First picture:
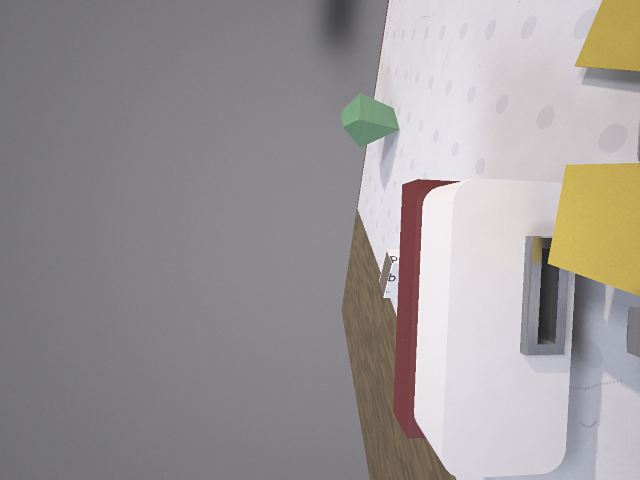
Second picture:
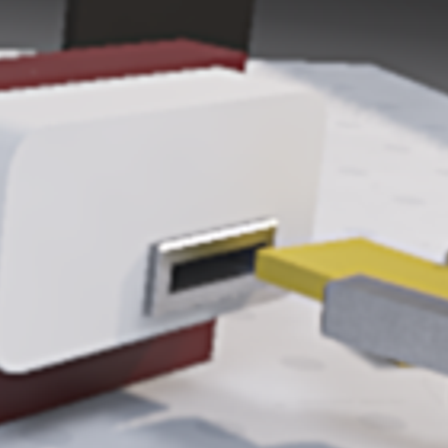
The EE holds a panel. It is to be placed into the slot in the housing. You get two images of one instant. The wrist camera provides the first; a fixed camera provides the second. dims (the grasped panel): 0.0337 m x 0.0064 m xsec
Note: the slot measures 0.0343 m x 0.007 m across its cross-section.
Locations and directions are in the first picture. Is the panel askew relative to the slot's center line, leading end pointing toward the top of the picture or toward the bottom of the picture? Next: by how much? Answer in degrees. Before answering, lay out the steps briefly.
Leading end at [564, 215]
20 mm back along its center line: [625, 225]
If it were straight, that would be at [626, 214]
The difference has a component of 11.2 px toward the bottom of the picture
At about 3.6 px/mm, that's 11.2 / 3.6 = 3.1 mm
Its tail end leans asin(3.1 / 20) = 9° that way, so its leading end points toward the top of the picture
Answer: 9° up
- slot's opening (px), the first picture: [548, 296]
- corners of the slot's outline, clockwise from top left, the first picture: [542, 248], [560, 248], [555, 344], [537, 344]
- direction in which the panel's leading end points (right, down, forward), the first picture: [-0.10, -0.18, 0.98]
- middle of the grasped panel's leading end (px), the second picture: [308, 256]
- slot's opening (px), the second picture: [218, 267]
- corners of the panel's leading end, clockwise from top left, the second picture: [257, 250], [359, 235], [356, 262], [253, 278]
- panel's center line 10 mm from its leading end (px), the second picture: [341, 268]
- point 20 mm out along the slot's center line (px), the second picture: [295, 291]
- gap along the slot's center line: 4.1 mm
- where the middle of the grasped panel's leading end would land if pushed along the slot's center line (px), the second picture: [293, 252]
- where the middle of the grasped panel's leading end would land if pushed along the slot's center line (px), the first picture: [554, 215]
